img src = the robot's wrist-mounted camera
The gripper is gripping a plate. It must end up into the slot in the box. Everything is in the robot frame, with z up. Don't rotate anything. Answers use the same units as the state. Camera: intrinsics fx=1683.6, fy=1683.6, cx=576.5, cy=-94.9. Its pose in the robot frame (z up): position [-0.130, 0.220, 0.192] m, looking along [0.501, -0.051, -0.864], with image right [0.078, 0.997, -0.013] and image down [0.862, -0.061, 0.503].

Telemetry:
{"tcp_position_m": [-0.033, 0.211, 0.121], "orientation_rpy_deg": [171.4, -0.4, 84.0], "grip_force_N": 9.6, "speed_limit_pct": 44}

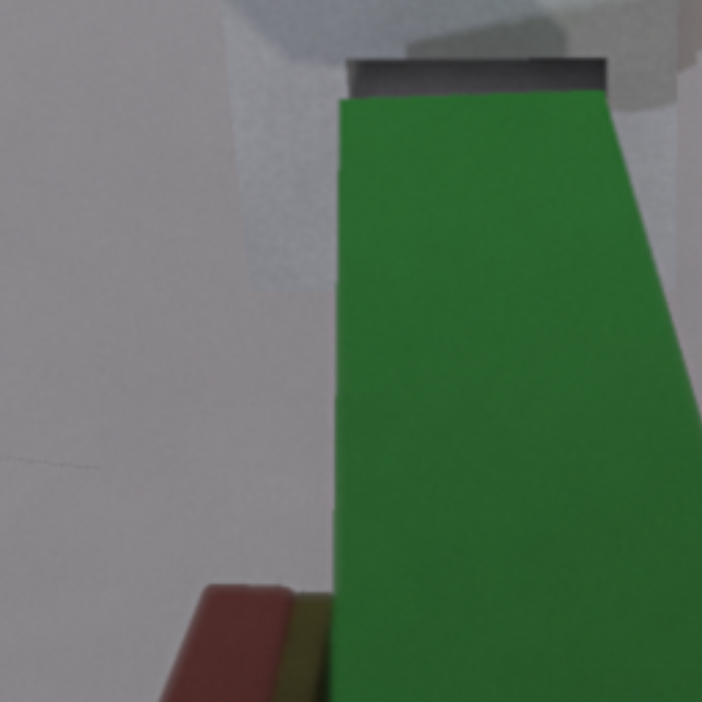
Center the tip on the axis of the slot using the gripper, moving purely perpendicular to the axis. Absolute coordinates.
[-0.033, 0.211, 0.121]
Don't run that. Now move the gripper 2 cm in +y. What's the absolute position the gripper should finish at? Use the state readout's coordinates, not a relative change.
[-0.033, 0.231, 0.121]
